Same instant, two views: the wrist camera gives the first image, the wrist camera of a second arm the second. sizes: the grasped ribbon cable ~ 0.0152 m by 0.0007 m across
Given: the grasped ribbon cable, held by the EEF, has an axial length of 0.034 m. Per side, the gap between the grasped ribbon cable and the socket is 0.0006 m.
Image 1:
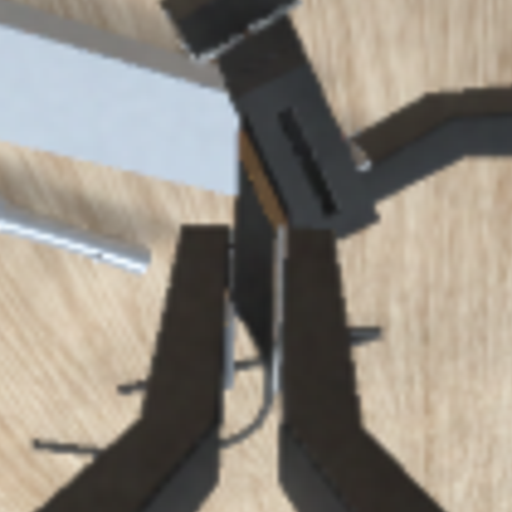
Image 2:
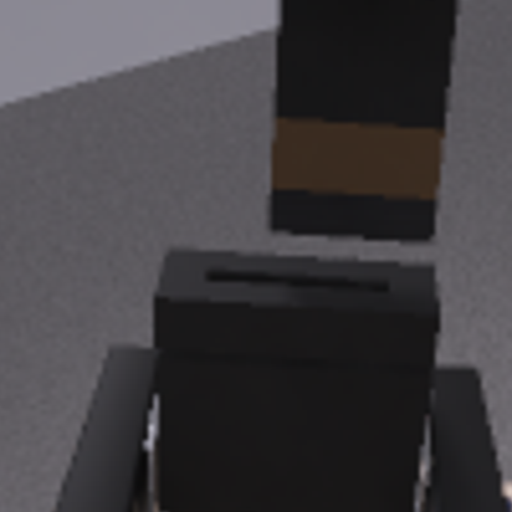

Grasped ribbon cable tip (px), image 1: (265, 162)
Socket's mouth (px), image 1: (309, 164)
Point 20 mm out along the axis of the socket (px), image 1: (345, 254)
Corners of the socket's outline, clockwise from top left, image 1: (277, 115), (291, 108), (339, 210), (326, 217)
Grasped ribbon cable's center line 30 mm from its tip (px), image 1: (261, 329)
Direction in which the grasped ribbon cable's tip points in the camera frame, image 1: [0.01, -0.74, 0.67]
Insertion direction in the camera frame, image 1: [-0.18, -0.68, 0.72]
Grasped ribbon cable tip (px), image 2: (350, 237)
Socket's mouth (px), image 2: (299, 280)
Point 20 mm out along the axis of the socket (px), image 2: (312, 49)
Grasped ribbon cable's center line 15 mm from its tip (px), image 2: (363, 63)
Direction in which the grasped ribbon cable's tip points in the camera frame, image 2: [-0.06, 0.90, 0.43]
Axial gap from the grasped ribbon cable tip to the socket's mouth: 2.4 mm
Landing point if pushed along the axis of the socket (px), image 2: (348, 262)
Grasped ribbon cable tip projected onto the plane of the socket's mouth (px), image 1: (261, 153)
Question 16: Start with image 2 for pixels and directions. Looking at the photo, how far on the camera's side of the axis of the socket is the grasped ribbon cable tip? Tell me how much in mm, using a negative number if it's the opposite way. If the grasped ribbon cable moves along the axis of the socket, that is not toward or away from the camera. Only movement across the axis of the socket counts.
-4.8
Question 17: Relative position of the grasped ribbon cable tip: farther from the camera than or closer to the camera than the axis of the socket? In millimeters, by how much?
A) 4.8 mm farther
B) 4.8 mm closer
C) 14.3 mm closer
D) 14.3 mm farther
A
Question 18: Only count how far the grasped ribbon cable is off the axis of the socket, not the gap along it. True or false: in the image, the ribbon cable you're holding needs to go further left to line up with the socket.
True
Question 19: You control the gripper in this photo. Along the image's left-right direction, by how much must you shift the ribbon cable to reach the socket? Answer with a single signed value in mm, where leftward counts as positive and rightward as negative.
+4.4 mm
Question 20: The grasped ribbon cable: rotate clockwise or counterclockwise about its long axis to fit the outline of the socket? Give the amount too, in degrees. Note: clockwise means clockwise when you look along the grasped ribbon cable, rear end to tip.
Counterclockwise, 2°
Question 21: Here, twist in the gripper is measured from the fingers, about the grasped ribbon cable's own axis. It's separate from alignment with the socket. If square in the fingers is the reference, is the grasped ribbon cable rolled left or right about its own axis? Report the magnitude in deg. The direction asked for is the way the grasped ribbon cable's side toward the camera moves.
Right, 23°
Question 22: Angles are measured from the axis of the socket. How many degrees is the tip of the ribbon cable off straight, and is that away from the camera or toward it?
12°, toward the camera
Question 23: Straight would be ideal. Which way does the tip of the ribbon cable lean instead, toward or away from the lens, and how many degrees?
Toward the lens, 12°
